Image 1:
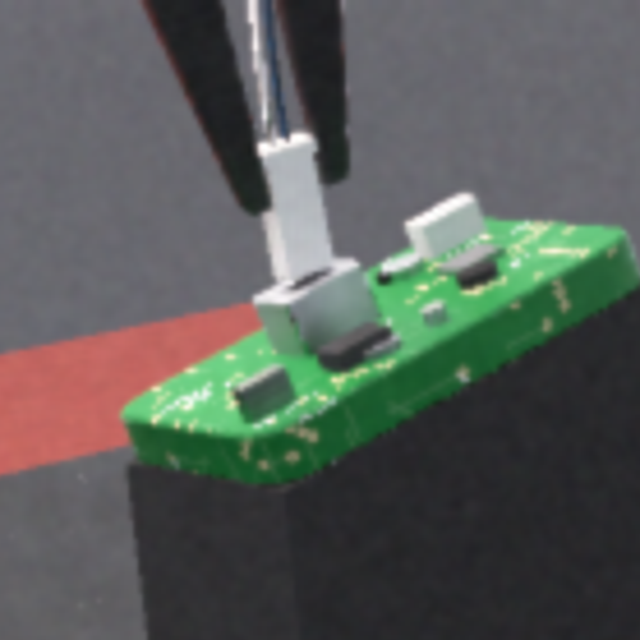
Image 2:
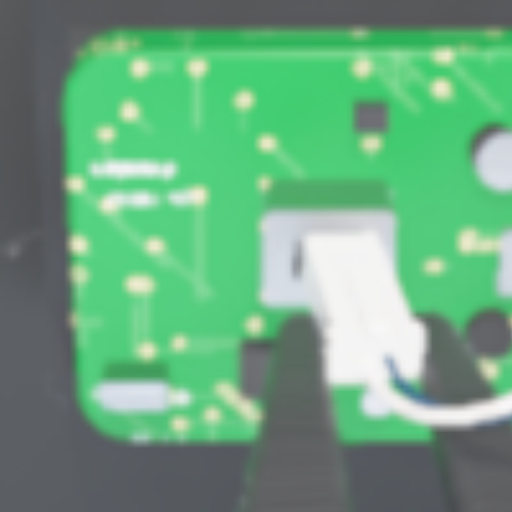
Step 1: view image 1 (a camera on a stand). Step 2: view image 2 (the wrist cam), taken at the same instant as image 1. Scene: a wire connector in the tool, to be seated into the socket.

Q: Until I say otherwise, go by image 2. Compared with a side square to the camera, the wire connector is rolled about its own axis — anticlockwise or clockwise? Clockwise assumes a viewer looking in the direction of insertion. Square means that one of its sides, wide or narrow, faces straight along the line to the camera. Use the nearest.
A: Clockwise

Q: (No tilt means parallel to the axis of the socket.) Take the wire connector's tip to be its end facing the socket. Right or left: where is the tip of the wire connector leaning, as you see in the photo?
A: left

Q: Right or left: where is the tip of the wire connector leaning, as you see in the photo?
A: left

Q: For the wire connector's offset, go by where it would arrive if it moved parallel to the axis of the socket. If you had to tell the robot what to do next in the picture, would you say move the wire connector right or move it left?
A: I'd say move it left.

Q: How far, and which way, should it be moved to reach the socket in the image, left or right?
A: 1 mm left

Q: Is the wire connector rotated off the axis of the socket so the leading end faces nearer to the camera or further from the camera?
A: Nearer

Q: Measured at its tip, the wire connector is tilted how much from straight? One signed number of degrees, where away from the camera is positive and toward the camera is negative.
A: -7°

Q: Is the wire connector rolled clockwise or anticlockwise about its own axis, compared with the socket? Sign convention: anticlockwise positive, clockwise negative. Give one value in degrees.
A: -2

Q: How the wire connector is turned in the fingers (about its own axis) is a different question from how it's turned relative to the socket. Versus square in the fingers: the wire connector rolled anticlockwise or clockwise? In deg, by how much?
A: 0 deg
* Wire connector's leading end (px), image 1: [305, 272]
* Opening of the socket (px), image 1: [306, 281]
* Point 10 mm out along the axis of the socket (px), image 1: [282, 221]
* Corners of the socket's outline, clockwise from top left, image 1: [277, 291], [319, 268], [335, 270], [293, 293]
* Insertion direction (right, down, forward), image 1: [0.34, 0.83, 0.44]
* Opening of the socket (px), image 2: [329, 259]
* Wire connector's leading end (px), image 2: [338, 252]
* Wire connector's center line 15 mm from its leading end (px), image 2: [365, 329]
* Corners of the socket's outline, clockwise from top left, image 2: [293, 239], [365, 239], [364, 280], [292, 280]
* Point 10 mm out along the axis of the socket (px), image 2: [332, 301]
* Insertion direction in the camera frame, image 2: [0.09, -0.33, 0.94]
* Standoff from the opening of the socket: 0.1 cm
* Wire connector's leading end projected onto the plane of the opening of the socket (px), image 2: [338, 249]
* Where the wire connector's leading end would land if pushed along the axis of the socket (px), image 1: [307, 277]

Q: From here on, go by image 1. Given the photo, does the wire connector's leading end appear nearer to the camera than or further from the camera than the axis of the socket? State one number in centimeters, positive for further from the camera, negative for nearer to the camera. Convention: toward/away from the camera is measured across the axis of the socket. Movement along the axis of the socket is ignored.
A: +0.2

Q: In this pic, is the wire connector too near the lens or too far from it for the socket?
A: Too far
